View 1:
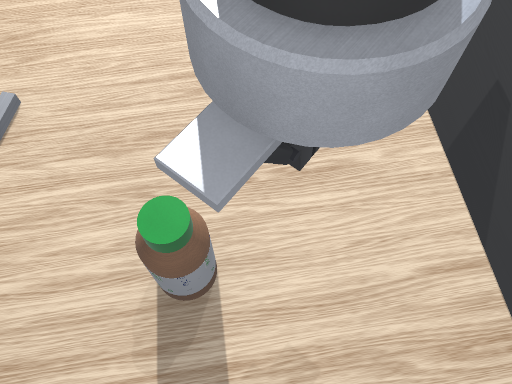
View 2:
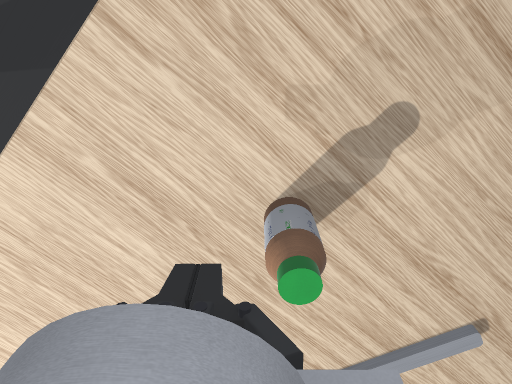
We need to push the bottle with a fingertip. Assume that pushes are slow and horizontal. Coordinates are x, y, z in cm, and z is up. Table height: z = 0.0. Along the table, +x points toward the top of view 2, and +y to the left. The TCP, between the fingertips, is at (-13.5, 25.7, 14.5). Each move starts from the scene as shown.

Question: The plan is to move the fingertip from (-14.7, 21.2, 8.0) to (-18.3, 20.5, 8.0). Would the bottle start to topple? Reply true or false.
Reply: true

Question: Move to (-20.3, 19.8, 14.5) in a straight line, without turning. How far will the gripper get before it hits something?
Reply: All the way

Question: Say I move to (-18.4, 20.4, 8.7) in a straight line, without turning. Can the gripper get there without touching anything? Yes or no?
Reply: No
